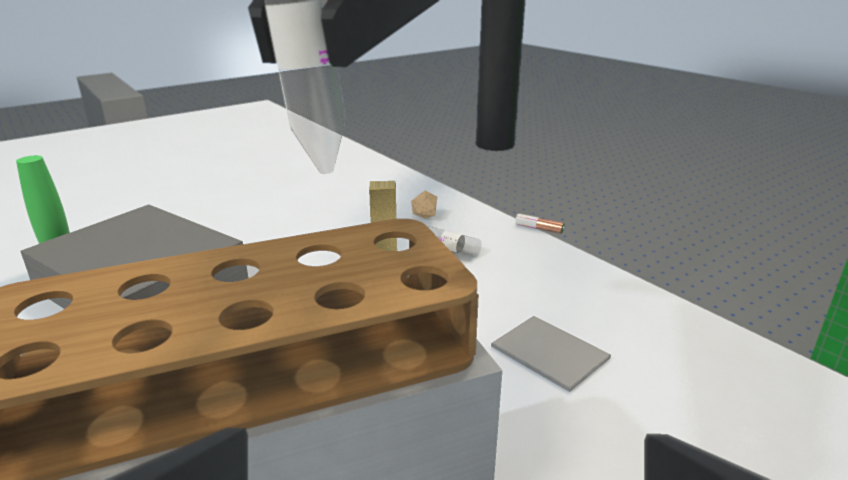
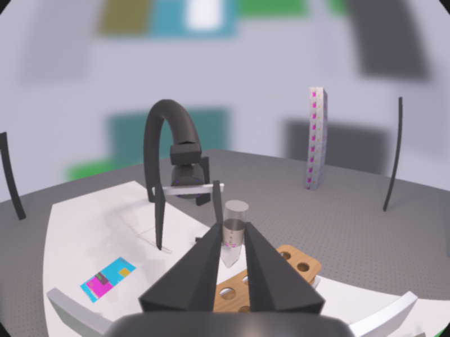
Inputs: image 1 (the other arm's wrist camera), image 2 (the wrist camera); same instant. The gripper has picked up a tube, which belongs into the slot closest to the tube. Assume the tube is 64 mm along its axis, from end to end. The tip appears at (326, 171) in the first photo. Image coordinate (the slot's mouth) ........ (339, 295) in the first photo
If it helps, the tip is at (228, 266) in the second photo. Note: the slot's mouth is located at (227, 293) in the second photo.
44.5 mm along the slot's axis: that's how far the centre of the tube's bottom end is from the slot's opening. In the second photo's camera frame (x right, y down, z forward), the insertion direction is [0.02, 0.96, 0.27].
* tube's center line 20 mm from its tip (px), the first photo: (315, 105)
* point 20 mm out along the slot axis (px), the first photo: (335, 242)
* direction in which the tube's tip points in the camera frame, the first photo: [0.11, 0.90, 0.43]
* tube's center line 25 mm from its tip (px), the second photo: (231, 247)
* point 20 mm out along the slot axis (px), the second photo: (227, 283)
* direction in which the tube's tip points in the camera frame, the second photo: [-0.08, 0.96, 0.27]
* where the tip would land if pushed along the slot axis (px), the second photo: (228, 292)
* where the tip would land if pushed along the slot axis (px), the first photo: (336, 297)

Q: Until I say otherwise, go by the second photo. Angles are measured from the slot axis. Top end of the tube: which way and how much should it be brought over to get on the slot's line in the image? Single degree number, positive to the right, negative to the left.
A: -6°

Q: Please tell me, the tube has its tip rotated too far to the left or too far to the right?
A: Too far to the left.

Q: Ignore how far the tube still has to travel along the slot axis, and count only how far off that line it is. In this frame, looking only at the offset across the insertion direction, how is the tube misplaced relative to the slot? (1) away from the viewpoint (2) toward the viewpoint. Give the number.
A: 1

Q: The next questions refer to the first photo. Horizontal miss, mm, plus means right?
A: -1.2 mm

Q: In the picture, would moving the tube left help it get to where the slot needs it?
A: No
